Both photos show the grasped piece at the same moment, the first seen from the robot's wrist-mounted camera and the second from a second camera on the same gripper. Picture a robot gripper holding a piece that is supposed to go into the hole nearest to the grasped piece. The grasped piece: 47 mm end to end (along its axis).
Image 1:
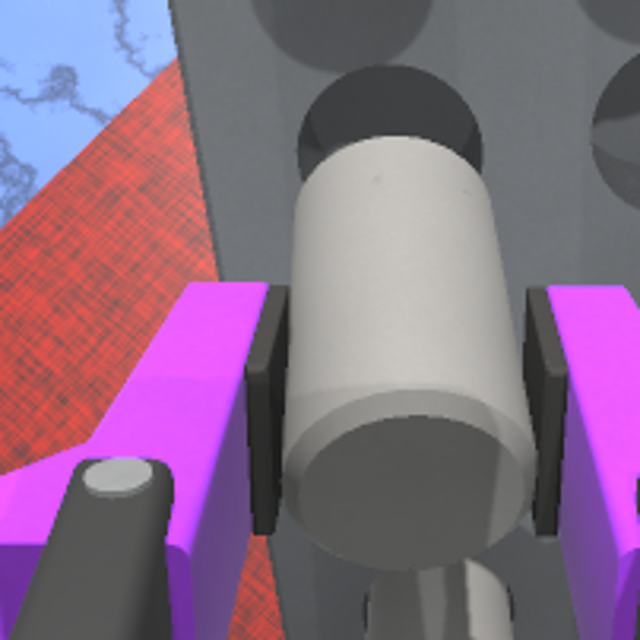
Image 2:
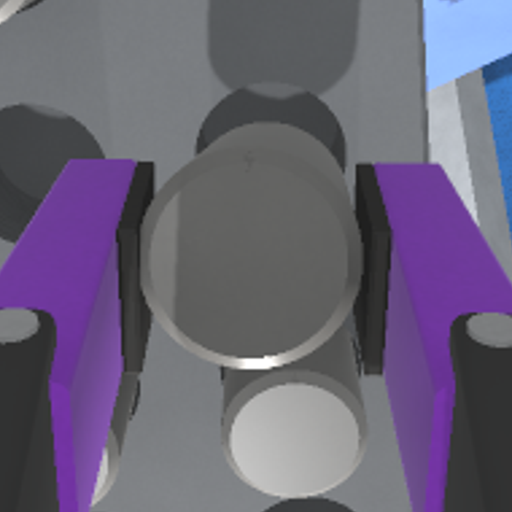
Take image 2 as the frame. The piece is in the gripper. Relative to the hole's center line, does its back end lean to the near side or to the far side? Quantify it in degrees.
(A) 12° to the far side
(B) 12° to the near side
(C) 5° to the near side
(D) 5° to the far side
B
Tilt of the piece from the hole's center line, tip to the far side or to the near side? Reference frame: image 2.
far side
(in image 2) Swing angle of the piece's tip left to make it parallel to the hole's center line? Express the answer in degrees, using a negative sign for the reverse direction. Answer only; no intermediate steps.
3
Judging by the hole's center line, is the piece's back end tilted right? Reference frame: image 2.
no
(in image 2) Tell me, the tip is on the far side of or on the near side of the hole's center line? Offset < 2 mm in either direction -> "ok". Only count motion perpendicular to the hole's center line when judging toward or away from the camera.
ok
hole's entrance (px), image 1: [390, 156]
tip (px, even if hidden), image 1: [393, 215]
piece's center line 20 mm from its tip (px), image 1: [399, 317]
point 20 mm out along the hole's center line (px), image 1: [387, 209]
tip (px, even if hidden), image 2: [267, 201]
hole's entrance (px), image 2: [271, 156]
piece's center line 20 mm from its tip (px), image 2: [261, 222]
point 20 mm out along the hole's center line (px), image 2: [272, 195]
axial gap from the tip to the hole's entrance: 2.24 cm
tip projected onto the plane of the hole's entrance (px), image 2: [266, 157]
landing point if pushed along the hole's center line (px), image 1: [395, 155]
